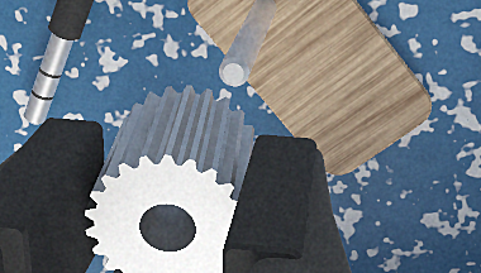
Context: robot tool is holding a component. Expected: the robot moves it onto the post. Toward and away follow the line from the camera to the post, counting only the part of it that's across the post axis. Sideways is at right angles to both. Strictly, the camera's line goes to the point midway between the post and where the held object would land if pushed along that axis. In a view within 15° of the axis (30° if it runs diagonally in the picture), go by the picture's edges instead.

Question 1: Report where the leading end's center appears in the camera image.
(188, 149)
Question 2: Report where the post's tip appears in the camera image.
(233, 73)
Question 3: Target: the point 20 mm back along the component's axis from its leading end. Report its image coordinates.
(171, 215)
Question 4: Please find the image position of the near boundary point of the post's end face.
(237, 64)
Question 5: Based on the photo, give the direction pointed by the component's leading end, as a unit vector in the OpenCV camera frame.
[0.04, -0.45, 0.89]
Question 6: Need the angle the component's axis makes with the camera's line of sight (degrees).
29°
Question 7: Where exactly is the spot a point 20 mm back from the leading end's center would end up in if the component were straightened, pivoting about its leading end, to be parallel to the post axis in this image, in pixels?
(160, 205)
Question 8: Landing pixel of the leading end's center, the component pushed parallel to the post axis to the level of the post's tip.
(225, 75)
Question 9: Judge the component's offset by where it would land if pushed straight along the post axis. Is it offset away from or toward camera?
Away
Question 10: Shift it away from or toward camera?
Toward
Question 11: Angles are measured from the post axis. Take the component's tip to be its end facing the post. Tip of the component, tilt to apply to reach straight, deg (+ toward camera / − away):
-2°
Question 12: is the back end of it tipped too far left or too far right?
right
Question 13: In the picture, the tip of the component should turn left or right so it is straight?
right
